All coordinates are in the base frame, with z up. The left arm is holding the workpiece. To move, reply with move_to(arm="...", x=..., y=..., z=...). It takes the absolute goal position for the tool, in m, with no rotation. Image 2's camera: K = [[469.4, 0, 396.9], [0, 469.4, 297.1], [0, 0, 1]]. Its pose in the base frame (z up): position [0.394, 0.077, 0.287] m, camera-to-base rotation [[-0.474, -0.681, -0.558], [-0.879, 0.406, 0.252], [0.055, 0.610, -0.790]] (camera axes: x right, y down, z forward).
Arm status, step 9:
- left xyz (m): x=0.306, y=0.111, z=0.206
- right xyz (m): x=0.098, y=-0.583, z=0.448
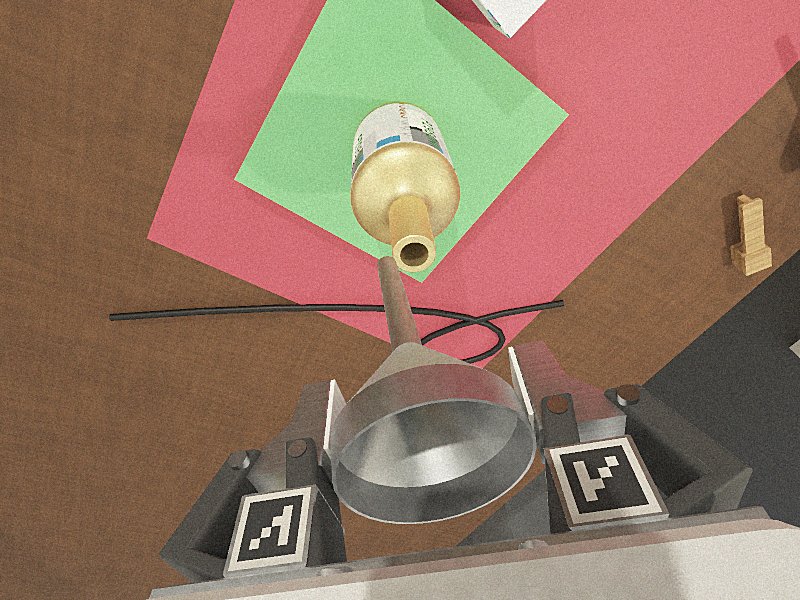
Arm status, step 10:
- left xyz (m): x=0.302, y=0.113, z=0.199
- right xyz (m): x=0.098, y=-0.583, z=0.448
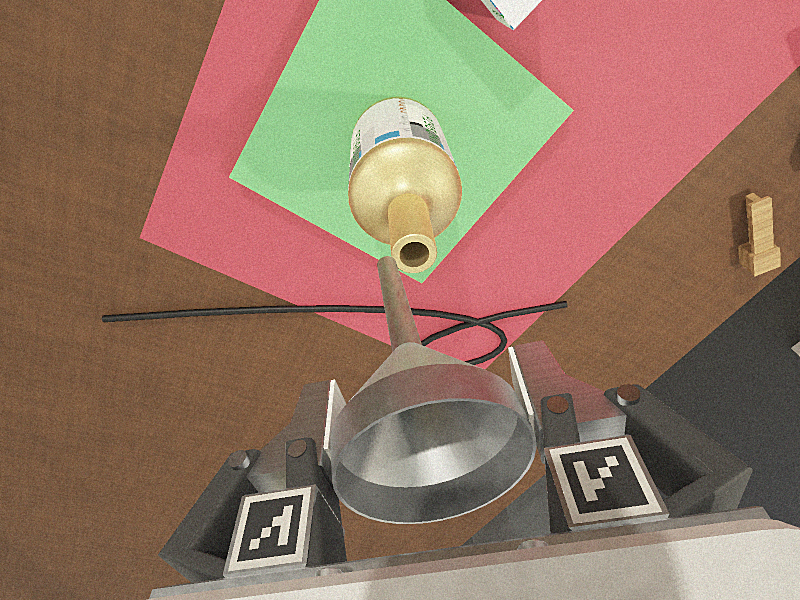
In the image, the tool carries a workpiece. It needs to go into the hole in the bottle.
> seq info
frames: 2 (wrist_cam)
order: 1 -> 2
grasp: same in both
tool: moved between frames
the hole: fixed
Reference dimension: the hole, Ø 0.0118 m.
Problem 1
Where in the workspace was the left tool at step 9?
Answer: x=0.306, y=0.111, z=0.206
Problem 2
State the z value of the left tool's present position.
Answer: 0.199 m
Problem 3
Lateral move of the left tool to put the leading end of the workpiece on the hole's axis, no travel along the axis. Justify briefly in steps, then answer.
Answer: Now at x=0.302, y=0.113, z=0.199
Move by x=-0.005, y=-0.010, z=0.000
x: 0.302 - 0.005 = 0.297
y: 0.113 - 0.010 = 0.103
z: 0.199 + 0.000 = 0.199
Final answer: move_to(arm="left", x=0.297, y=0.103, z=0.199)
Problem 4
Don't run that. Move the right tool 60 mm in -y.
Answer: move_to(arm="right", x=0.098, y=-0.643, z=0.448)
